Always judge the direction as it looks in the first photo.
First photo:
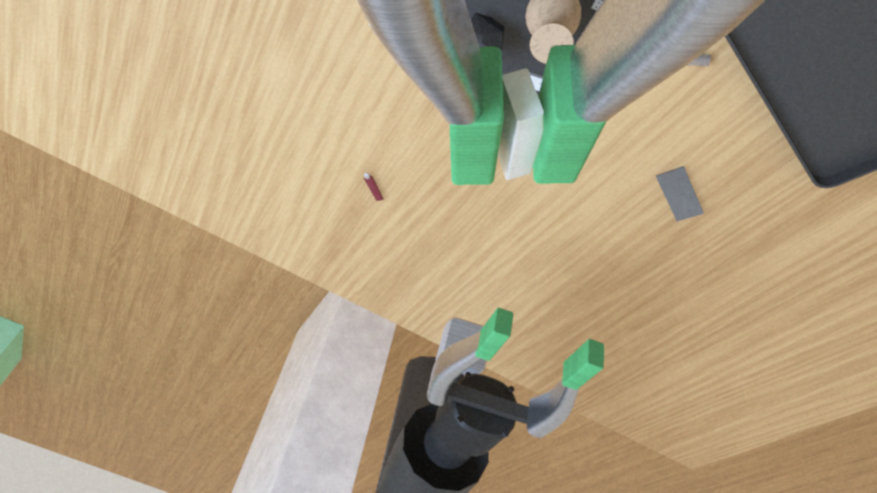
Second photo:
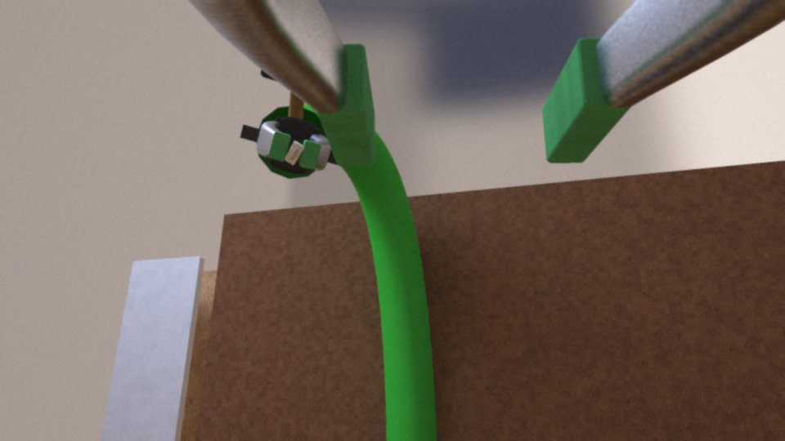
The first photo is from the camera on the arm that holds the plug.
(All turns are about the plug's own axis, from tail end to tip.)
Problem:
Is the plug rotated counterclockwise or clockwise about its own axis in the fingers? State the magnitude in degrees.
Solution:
16° counterclockwise
